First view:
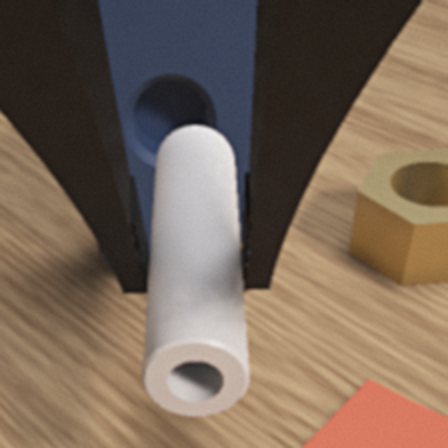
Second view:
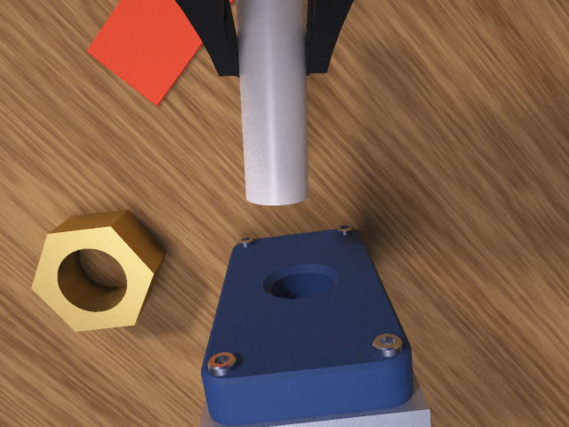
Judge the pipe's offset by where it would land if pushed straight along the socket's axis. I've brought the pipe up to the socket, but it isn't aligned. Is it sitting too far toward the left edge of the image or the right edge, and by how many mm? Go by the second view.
The left edge, 3.7 mm

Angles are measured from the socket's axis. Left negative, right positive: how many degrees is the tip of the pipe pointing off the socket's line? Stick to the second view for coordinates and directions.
-6°

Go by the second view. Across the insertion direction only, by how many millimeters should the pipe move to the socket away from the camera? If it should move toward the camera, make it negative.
+3.2 mm

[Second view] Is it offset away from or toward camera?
Toward
